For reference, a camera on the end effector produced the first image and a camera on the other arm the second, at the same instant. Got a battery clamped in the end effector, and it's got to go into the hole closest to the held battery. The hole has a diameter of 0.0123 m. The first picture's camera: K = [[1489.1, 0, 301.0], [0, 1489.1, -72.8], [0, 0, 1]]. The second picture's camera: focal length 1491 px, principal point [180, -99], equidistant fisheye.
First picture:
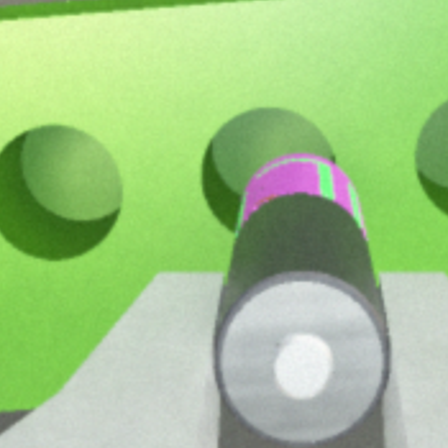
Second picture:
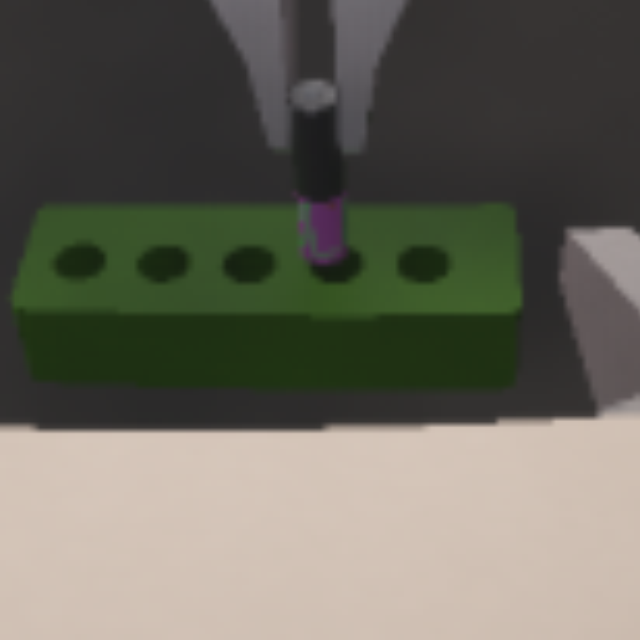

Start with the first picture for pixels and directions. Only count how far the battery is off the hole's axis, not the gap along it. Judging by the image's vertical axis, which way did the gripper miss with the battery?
Down
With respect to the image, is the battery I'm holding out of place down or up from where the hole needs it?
down
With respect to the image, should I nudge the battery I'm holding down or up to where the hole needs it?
up
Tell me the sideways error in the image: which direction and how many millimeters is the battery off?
Right, 2.8 mm
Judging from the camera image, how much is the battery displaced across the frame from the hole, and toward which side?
2.8 mm toward the right
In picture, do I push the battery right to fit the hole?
No
